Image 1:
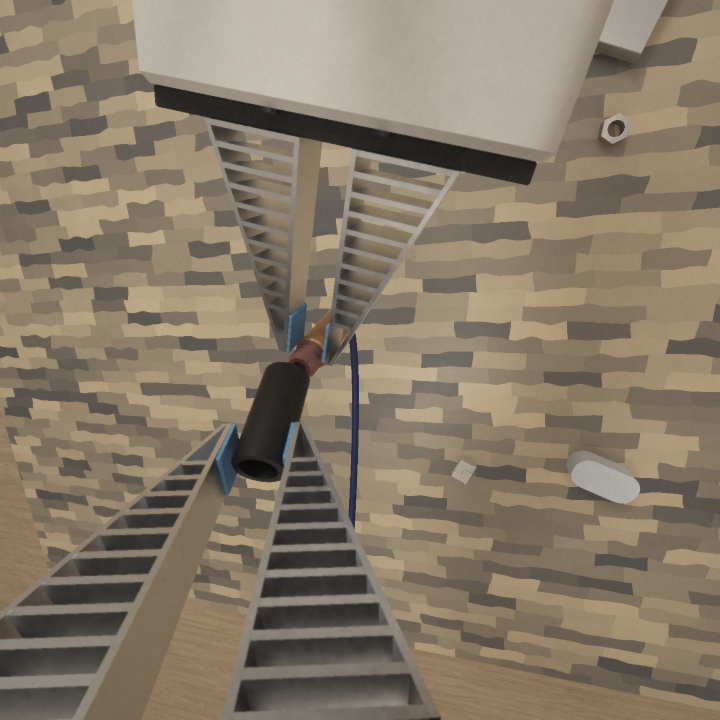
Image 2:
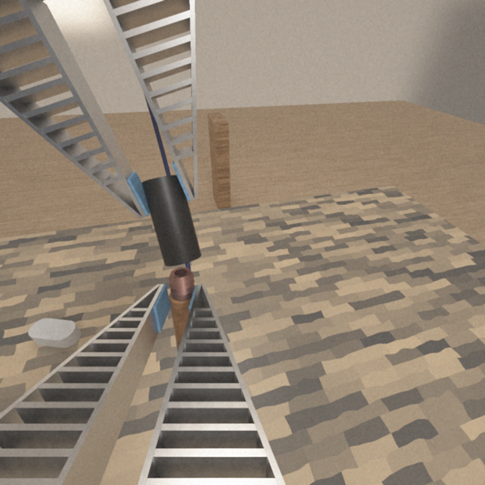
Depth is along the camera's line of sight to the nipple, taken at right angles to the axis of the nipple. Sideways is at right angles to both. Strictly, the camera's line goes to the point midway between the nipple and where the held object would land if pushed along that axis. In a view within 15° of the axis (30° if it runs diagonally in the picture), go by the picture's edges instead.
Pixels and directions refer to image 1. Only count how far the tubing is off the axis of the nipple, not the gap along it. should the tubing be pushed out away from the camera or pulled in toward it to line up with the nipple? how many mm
pulled in toward the camera, 1.5 mm
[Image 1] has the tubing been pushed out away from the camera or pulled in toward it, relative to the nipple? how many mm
pushed out away from the camera, 1.5 mm
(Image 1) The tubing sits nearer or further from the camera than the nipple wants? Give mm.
Further, 1.5 mm.
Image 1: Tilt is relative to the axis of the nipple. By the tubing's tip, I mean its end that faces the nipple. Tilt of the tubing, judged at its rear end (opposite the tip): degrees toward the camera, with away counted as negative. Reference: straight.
-8.2°
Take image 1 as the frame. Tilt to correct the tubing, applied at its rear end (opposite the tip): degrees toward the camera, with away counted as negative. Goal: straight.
8.2°
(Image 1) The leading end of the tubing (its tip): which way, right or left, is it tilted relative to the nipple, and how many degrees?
Left, 18.6°
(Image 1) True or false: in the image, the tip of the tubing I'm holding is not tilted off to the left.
False
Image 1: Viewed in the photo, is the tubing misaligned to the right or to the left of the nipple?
Left
